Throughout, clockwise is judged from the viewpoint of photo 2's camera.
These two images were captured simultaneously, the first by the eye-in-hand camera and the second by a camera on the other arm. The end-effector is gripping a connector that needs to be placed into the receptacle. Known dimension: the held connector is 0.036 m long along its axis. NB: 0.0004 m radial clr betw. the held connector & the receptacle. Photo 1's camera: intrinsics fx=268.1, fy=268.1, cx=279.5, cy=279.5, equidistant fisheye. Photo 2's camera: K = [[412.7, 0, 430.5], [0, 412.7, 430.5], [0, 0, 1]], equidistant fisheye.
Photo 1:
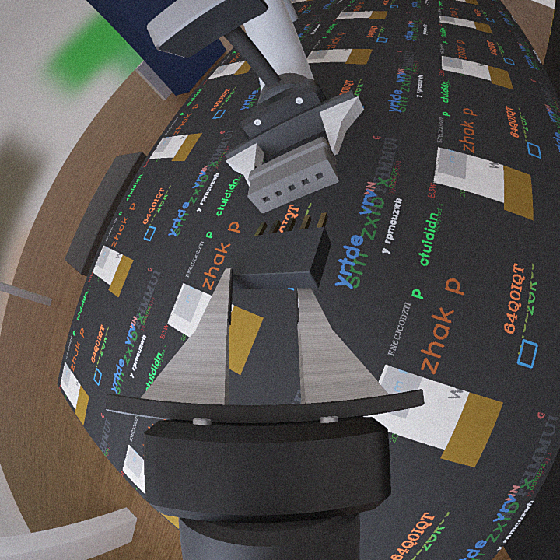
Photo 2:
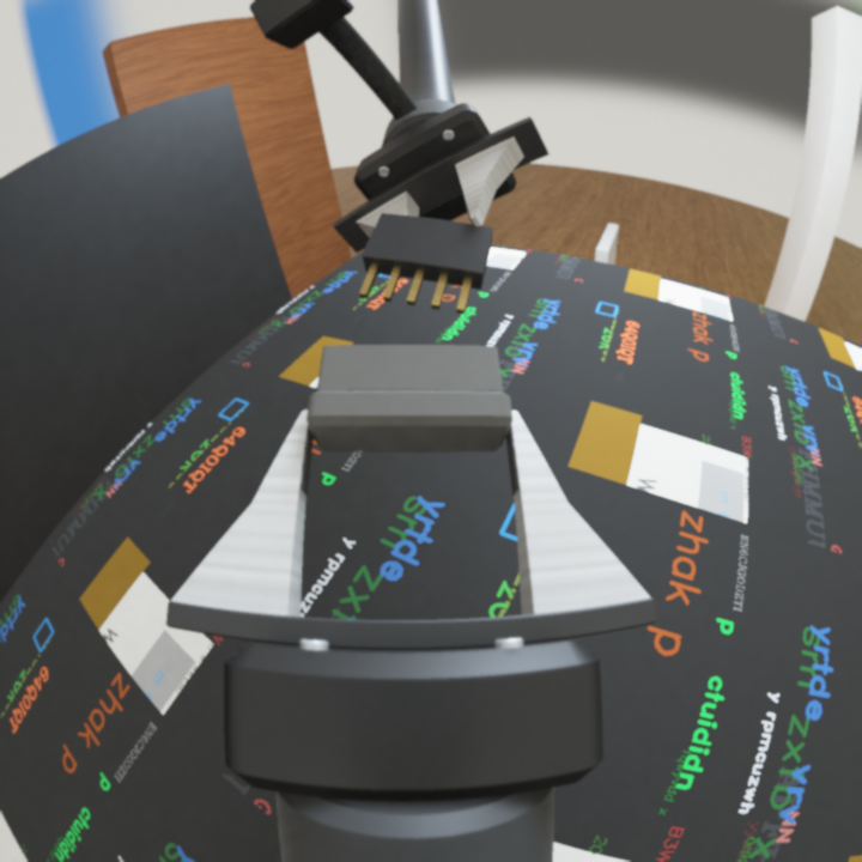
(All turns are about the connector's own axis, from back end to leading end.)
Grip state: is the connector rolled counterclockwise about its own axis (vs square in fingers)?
no
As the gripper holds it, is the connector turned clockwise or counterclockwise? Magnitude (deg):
30° clockwise
